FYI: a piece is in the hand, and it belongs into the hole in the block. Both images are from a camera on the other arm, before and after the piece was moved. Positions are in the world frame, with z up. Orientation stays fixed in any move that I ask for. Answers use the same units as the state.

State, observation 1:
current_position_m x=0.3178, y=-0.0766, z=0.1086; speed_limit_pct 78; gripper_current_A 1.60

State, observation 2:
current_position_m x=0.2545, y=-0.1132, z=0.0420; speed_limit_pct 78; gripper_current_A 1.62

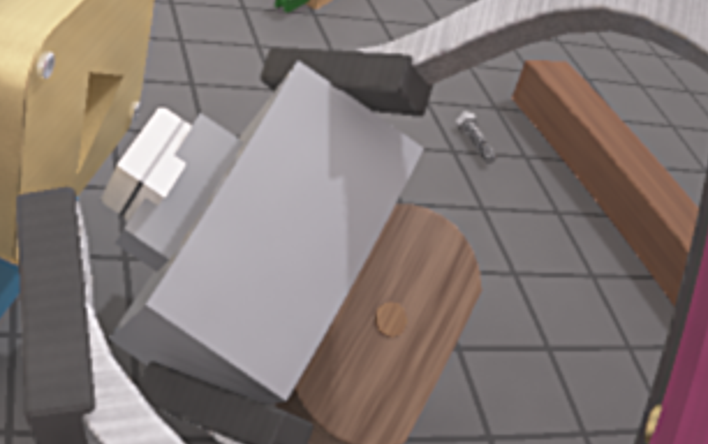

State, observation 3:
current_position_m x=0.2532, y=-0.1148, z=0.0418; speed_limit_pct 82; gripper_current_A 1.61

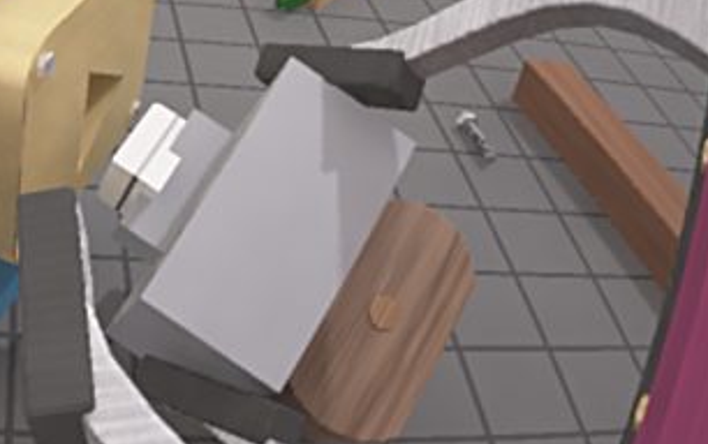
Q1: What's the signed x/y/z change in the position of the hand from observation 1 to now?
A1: x=-0.0646, y=-0.0382, z=-0.0668
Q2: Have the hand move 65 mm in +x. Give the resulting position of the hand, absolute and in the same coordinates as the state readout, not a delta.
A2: x=0.3182, y=-0.1148, z=0.0418
